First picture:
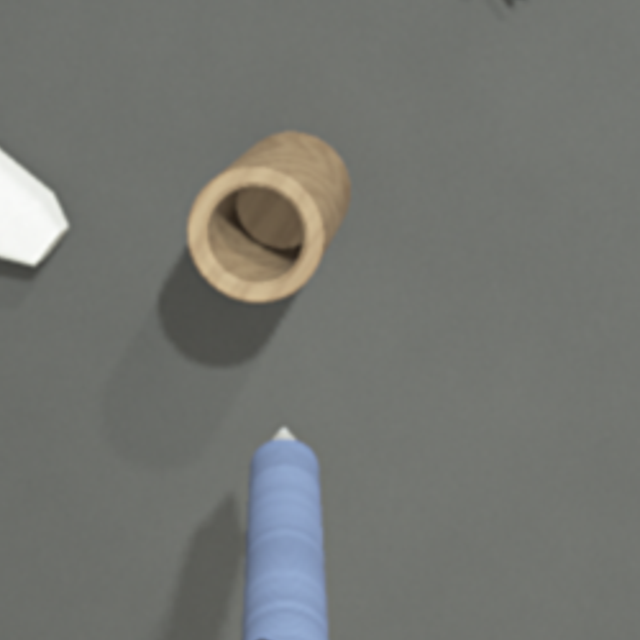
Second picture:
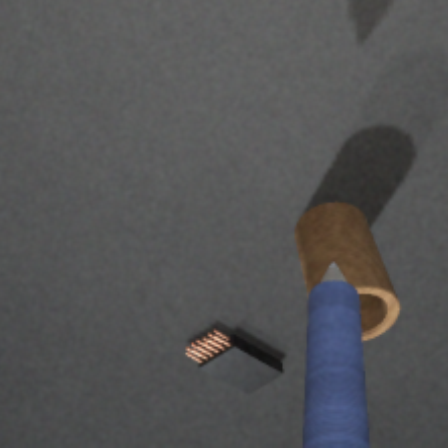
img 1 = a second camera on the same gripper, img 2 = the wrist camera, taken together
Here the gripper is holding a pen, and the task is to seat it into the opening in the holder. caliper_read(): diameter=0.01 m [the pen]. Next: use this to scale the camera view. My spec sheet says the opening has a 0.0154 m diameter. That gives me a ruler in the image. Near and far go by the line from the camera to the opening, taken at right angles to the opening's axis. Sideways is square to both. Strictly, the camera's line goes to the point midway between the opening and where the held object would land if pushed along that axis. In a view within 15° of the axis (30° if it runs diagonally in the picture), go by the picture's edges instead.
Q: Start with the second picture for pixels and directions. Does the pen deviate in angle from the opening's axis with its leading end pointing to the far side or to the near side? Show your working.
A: If it were straight, the pen would be seen about 43° from end-on
It's seen about 37° from end-on
Its back end leans 43 - 37 = 6° to the near side, so its leading end points to the far side
Final answer: far side
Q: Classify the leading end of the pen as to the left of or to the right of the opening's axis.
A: left
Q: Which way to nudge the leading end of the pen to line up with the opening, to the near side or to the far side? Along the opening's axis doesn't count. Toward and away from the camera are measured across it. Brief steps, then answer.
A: The second picture: leading end at (333, 264), opening at (358, 316)
The first picture: leading end at (283, 431), opening at (254, 235)
Let g be the gap along the axis, d the offset away from the second picture's camera, and s the offset to the right in the second picture
s ≈ -1.8 mm
In the second picture it looks -12.8 mm out along the axis: 0.75 g + 0.67 d = -12.8
In the first picture it looks 20.0 mm out along the axis: 0.29 g - 0.65 d + 0.7 s = 20.0
Solving: g = 8.7 mm, d = -28.8 mm
Final answer: far side
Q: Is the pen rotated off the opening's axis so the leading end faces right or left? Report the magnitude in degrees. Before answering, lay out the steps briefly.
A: Leading end at (333, 264)
30 mm back along its center line: (334, 359)
If it were straight, that would be at (364, 366)
The difference has a component of 26.0 px left
At about 5.75 px/mm, that's 26.0 / 5.75 = 4.5 mm
Its back end leans asin(4.5 / 30) = 9° that way, so its leading end points right
Final answer: 9° right
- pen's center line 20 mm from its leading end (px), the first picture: (284, 498)
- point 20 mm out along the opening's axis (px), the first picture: (227, 267)
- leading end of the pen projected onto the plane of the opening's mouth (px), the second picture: (326, 239)
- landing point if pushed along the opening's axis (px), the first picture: (292, 411)
